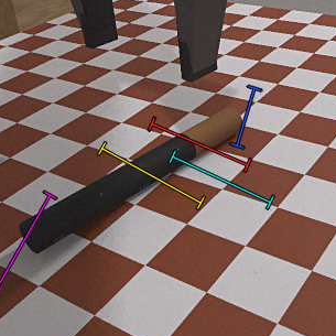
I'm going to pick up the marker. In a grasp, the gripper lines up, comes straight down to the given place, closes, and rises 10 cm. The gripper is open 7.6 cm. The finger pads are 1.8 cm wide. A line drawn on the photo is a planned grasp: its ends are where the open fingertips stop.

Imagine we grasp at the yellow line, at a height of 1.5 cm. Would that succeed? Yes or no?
No
